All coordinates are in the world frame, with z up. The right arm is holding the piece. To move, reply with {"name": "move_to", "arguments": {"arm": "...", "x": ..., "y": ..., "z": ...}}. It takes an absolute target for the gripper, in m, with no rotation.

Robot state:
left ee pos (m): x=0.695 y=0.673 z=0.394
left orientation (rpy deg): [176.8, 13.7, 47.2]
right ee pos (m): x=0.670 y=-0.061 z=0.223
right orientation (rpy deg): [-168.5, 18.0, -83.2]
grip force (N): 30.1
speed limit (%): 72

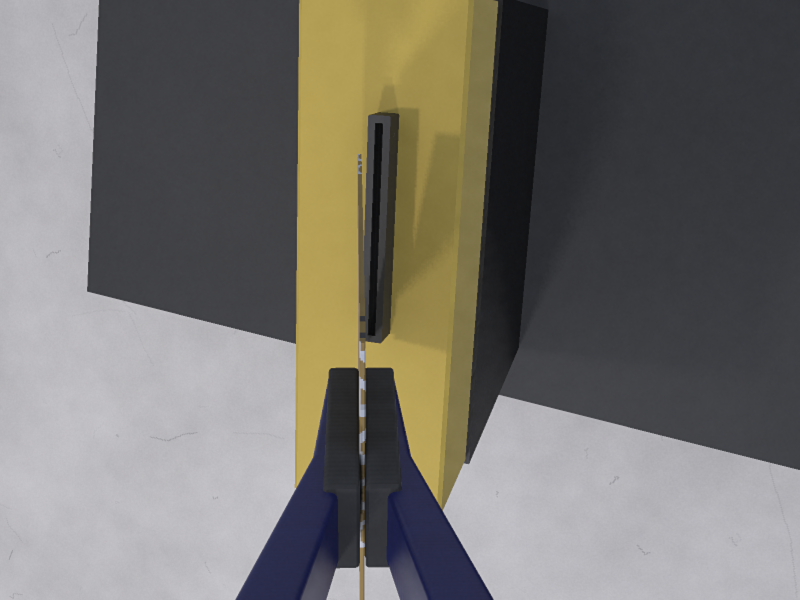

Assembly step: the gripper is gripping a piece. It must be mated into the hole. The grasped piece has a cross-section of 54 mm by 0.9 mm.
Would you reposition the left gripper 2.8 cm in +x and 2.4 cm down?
{"name": "move_to", "arguments": {"arm": "left", "x": 0.723, "y": 0.673, "z": 0.370}}
